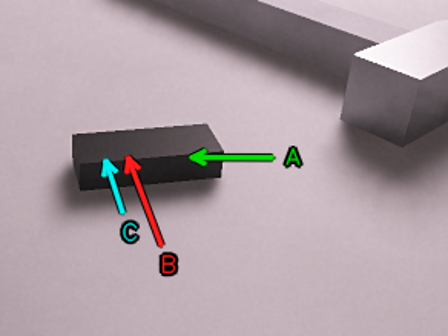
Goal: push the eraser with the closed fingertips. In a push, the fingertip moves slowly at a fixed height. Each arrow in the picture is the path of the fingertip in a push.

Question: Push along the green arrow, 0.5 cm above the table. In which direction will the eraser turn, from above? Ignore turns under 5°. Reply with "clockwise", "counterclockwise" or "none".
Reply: none
